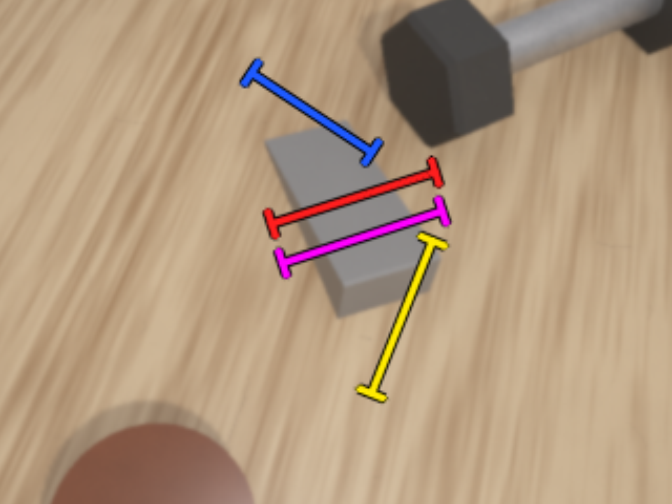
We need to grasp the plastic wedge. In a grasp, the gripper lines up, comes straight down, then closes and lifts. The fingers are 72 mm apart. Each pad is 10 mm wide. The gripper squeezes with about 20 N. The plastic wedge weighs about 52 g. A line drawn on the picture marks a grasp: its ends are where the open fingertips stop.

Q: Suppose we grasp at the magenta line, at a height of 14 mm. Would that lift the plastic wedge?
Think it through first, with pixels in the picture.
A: Open fingertips: [282, 263] and [442, 211]
Way in: clear.
The fingers overlap it by 9 mm from their tips.
Width at the pads: 40 mm
Once gripped, the pads press on it head-on.
Weight: about 52 g
Center of mass: [355, 225], 9 mm horizontally from the middle of where it's gripped
The pads can hold that.
Answer: Yes
